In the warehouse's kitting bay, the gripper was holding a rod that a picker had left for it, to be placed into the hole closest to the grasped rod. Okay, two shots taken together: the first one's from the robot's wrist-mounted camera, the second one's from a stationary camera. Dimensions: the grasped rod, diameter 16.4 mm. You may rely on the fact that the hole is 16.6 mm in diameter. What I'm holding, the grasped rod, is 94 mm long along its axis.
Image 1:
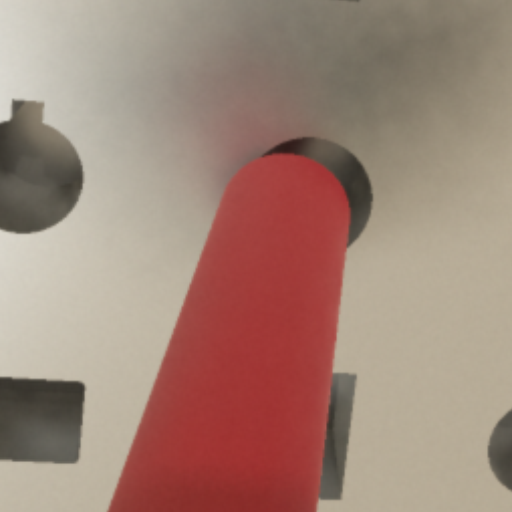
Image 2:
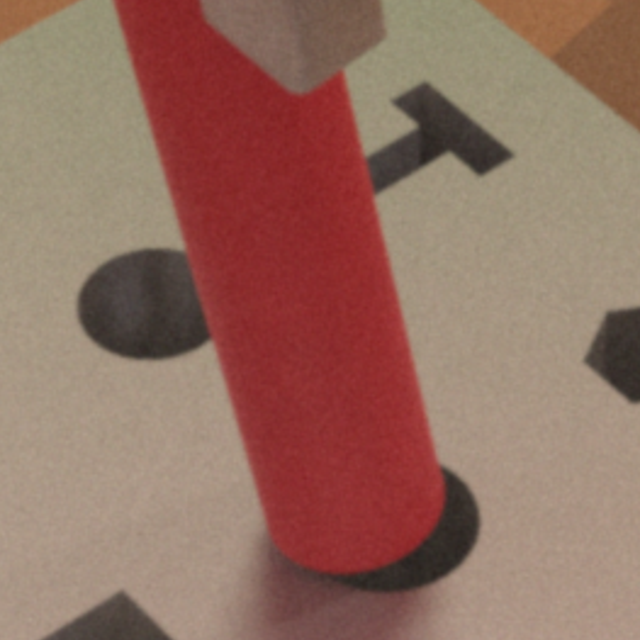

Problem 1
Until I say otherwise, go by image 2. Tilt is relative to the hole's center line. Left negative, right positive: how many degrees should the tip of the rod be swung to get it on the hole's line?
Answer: -9°
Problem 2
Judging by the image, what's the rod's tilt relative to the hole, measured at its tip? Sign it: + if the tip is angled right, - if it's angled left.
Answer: 9°
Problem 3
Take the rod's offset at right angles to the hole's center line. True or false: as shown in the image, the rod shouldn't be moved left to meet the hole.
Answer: True
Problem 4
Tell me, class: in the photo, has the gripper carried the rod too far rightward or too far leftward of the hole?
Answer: It has carried it too far leftward.
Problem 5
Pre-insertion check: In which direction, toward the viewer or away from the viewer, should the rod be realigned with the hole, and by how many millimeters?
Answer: Toward the viewer, 1.2 mm
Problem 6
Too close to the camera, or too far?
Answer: Too far.
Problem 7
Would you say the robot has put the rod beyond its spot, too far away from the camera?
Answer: Yes
